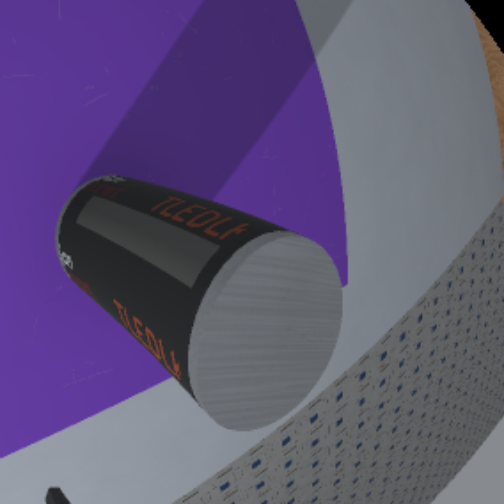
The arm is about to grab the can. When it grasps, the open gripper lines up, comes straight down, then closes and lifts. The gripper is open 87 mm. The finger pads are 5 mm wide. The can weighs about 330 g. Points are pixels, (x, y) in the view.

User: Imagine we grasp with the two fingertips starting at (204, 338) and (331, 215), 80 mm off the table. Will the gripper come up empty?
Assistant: Yes.
